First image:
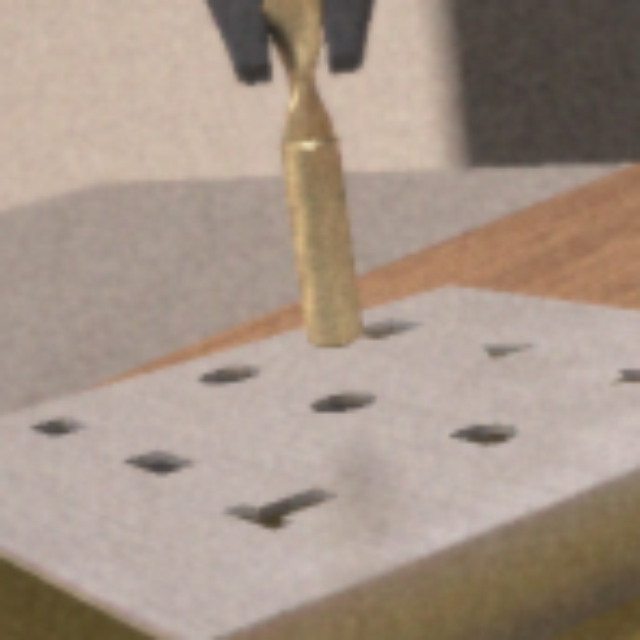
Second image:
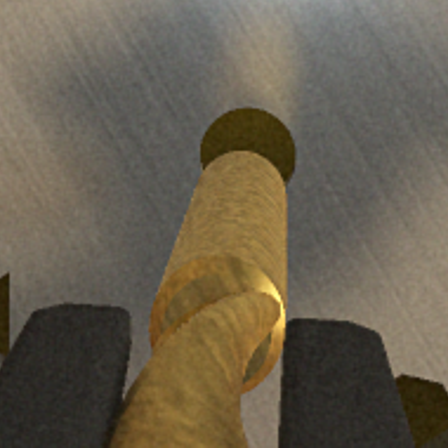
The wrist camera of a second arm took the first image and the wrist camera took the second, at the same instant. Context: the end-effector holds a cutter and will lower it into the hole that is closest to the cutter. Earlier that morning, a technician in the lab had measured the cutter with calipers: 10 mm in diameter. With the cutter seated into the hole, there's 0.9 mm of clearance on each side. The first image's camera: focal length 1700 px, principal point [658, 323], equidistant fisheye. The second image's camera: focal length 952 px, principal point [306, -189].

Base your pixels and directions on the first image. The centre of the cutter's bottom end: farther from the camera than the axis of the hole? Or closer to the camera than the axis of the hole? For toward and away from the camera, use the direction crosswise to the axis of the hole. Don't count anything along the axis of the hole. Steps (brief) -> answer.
The first image: leading end at [335, 340], hole at [343, 402]
The second image: leading end at [240, 195], hole at [247, 156]
Let g be the gap along the axis, d the offset away from the first image's camera, and s the offset to the right in the first image
s ≈ 0.2 mm
In the first image it looks 10.8 mm out along the axis: 0.97 g + 0.26 d = 10.8
In the second image it looks 4.1 mm out along the axis: 0.31 g + 0.95 d + 0.09 s = 4.1
Solving: g = 10.9 mm, d = 0.7 mm
Answer: Farther

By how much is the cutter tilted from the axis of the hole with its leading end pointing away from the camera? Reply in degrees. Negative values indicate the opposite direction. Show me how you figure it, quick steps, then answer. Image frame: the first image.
If it were straight, the cutter would be seen about 77° from end-on
It's seen about 72° from end-on
Its tail end leans 77 - 72 = 5° closer to the camera, so its leading end points farther from the camera
Answer: +5
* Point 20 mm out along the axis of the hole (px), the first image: [327, 291]
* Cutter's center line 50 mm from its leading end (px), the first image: [298, 57]
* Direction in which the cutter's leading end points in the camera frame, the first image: [0.07, 0.94, 0.33]
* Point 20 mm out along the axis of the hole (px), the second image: [239, 221]
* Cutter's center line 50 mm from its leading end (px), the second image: [199, 428]
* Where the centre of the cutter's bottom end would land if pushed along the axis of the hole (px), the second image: [245, 163]
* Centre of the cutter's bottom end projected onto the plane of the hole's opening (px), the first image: [344, 401]

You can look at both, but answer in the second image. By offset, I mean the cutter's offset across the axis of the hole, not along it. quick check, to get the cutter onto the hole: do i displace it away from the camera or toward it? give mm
toward the camera, 0.8 mm

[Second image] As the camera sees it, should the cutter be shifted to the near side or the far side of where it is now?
the near side
